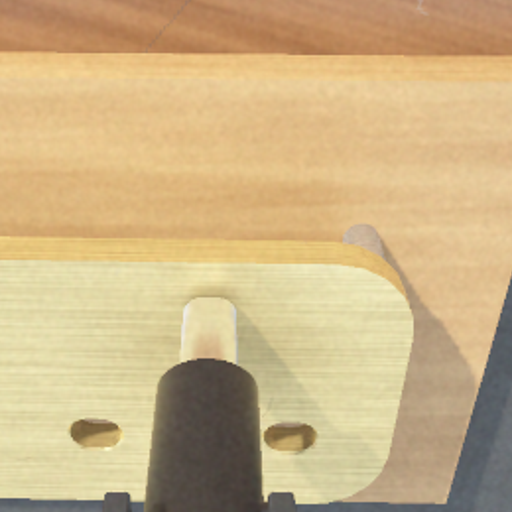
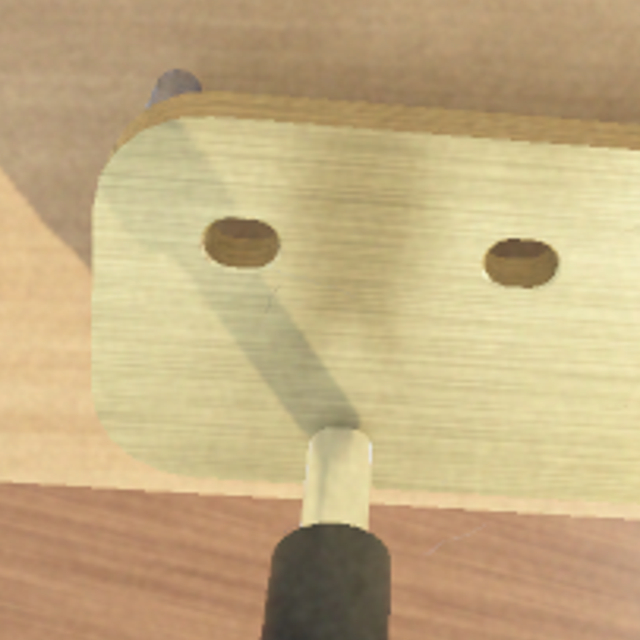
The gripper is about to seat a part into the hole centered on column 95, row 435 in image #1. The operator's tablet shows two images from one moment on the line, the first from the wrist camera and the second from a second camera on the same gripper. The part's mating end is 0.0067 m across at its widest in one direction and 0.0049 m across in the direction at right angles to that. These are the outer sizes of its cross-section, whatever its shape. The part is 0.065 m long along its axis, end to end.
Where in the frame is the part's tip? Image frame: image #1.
[210, 312]

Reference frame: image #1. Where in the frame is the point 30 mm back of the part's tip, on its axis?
[204, 491]

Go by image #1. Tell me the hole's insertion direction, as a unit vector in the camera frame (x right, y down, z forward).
[0.03, -0.62, 0.78]

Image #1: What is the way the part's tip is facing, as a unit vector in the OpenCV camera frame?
[0.03, -0.62, 0.79]

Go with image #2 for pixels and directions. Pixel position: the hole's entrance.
[521, 265]

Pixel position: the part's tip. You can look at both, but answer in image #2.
[340, 445]

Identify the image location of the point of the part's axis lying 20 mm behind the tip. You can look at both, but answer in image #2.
[328, 601]

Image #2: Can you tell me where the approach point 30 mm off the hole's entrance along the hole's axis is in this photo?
[550, 482]

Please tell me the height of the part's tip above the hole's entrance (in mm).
1.2 mm

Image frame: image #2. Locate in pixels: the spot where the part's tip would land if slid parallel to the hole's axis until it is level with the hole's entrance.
[341, 437]

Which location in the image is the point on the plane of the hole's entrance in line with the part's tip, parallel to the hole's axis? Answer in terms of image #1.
[210, 306]

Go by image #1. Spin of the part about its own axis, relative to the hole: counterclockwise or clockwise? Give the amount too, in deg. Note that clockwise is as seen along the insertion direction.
0°

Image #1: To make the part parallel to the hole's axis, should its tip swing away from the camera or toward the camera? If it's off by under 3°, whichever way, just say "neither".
neither

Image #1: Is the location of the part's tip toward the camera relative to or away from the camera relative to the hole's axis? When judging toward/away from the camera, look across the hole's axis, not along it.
toward

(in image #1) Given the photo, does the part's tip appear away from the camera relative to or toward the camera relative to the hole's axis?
toward

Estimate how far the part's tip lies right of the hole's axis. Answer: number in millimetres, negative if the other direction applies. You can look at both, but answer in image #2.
-19.1
